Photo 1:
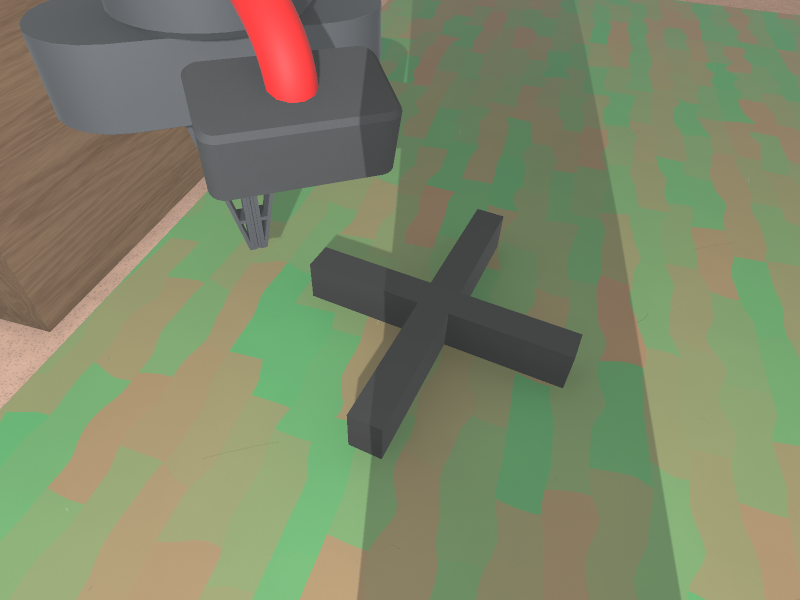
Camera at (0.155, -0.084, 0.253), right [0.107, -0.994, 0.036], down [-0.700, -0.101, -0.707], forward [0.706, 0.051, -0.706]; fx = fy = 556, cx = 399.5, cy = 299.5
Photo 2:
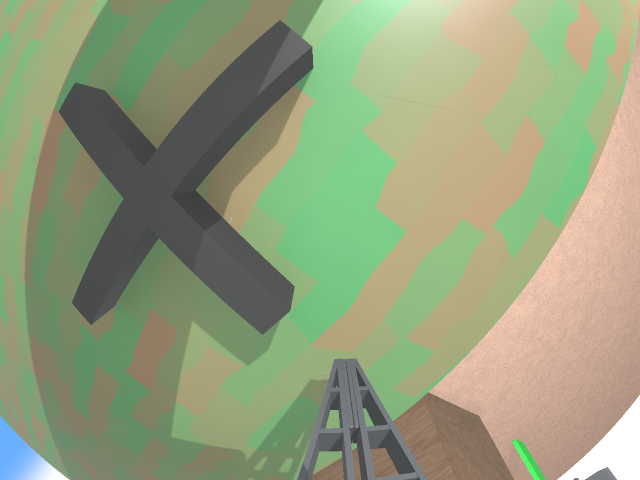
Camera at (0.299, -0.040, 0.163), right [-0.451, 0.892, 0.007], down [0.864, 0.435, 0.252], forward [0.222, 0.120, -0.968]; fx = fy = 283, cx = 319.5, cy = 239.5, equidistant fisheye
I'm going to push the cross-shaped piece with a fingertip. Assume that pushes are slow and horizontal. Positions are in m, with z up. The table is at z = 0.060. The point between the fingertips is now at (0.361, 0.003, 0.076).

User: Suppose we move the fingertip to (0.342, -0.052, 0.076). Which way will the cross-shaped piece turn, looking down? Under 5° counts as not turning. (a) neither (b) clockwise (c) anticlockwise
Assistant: a
